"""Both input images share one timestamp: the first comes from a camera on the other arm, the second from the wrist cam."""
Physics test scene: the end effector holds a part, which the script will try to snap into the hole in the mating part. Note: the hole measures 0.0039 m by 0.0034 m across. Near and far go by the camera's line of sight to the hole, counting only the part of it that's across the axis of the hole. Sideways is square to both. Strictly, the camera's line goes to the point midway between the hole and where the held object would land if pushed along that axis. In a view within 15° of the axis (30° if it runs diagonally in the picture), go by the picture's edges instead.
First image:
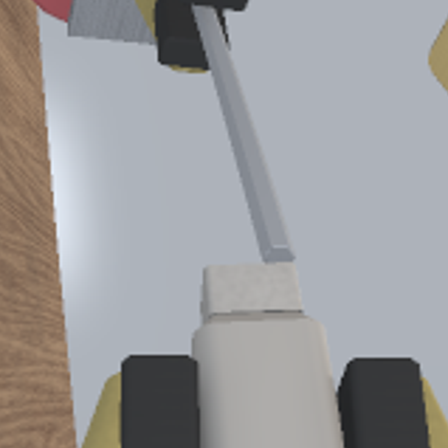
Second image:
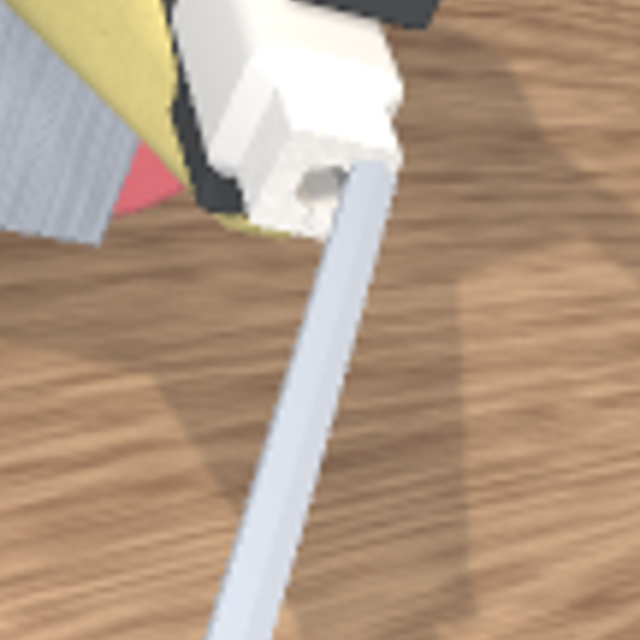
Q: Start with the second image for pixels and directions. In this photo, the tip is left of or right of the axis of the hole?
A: right
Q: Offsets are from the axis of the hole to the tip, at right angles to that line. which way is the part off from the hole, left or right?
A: right
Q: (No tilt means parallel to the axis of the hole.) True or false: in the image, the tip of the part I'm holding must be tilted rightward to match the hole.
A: False
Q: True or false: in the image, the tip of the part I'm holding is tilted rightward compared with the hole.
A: True
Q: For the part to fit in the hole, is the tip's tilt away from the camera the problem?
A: Yes
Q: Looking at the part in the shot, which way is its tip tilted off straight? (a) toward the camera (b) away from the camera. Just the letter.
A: b
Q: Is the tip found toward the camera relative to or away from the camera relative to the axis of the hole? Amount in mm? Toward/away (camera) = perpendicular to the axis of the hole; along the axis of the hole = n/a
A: 2 mm toward
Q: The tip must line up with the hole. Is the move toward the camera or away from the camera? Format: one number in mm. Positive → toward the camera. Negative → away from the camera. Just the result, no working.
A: -2
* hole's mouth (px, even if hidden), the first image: (246, 287)
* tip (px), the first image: (279, 258)
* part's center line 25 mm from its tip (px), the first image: (242, 131)
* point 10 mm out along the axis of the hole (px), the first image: (234, 197)
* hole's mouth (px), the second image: (325, 188)
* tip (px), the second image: (371, 177)
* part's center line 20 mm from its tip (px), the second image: (316, 369)
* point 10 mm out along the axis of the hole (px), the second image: (358, 297)
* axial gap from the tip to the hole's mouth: 2 mm
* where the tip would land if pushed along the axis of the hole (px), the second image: (363, 156)
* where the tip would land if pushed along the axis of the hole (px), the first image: (282, 278)
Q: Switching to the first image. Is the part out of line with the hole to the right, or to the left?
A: right
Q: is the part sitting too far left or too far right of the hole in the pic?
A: too far right
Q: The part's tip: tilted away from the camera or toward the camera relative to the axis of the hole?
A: toward
